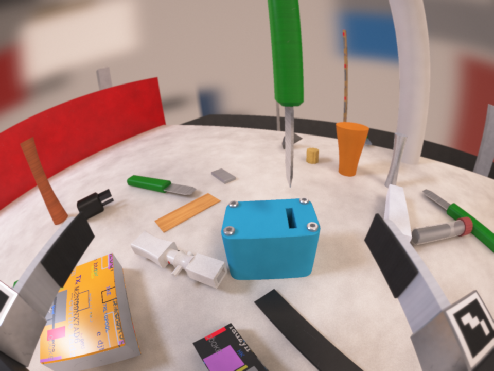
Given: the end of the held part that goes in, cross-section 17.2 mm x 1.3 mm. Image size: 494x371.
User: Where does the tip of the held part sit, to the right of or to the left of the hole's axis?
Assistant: left

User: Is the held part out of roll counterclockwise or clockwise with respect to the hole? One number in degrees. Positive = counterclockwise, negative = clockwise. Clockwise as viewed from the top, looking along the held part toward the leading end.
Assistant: +2

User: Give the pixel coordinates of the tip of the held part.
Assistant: (288, 182)

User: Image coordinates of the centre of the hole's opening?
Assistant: (291, 217)

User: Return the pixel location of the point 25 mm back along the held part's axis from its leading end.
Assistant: (289, 139)

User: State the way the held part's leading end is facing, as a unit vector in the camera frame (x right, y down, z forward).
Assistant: [0.08, 0.85, 0.52]

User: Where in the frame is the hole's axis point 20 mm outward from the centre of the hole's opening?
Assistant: (292, 190)

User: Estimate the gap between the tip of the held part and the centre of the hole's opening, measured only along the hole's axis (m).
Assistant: 0.0260

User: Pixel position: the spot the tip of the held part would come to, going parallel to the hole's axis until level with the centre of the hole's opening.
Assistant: (287, 218)

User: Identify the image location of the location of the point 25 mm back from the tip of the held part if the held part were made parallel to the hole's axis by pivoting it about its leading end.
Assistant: (288, 139)

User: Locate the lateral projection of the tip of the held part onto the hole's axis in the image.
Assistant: (292, 181)
